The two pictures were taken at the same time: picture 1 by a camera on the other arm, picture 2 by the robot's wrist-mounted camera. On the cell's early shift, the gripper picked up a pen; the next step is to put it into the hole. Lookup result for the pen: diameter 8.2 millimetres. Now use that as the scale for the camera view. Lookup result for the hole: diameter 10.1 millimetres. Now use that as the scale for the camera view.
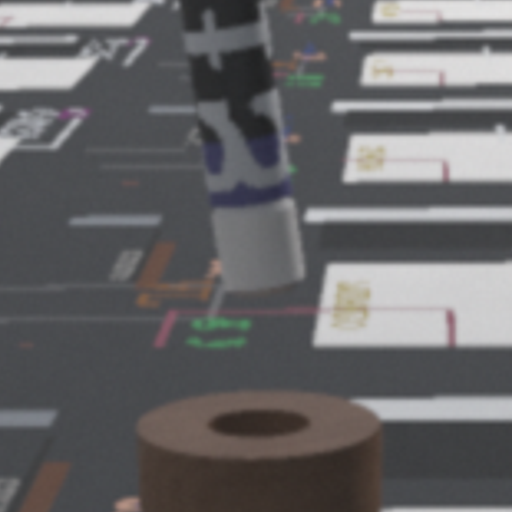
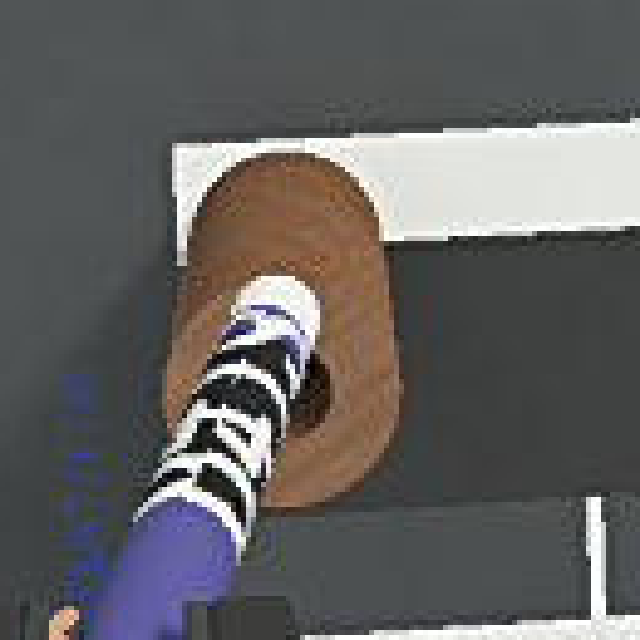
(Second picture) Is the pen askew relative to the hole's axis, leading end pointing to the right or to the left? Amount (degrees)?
Right, 7 degrees
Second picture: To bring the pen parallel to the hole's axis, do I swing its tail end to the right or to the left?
Right
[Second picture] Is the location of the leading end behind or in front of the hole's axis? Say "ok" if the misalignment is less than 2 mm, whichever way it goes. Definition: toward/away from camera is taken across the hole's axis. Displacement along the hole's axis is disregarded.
In front
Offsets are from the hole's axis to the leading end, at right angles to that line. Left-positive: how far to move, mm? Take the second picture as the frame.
-0.6 mm
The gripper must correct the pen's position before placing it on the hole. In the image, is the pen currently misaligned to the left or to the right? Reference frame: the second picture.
To the left
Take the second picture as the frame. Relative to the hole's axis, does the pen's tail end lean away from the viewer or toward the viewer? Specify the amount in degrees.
0 degrees
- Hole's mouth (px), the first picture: (258,423)
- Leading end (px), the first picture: (265,290)
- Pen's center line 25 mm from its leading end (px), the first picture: (227,41)
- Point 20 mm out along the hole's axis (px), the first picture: (253,219)
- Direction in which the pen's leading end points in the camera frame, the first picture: [0.14, 0.96, 0.26]
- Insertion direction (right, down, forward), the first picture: [0.02, 0.96, 0.27]
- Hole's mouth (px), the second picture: (282,392)
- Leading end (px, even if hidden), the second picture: (277,313)
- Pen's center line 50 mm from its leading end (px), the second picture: (183,547)
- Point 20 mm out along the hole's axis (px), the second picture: (280,474)
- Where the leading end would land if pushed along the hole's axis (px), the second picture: (278,278)
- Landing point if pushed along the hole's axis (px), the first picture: (267,391)
